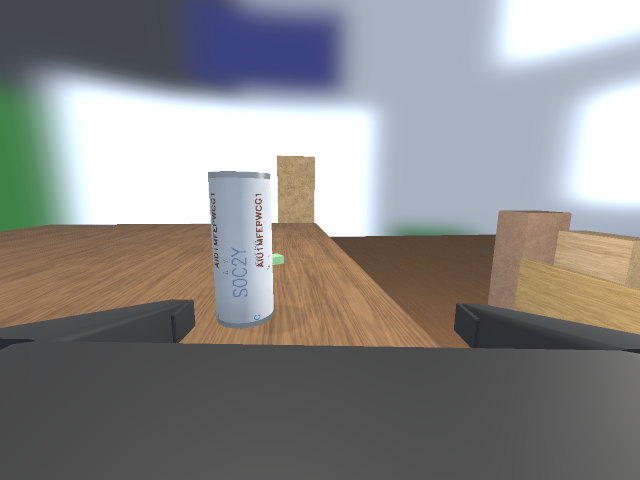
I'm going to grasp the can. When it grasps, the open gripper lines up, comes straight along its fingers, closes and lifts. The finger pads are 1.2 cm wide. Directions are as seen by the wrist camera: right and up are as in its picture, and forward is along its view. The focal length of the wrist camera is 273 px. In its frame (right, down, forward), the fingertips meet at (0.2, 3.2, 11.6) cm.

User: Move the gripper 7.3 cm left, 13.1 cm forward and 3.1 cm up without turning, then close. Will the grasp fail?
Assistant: No

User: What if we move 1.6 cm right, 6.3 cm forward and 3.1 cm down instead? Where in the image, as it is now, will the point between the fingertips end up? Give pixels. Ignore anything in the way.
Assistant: (346, 335)

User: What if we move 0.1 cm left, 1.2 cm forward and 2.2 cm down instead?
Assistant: (321, 353)

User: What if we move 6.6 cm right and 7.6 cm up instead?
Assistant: (478, 134)
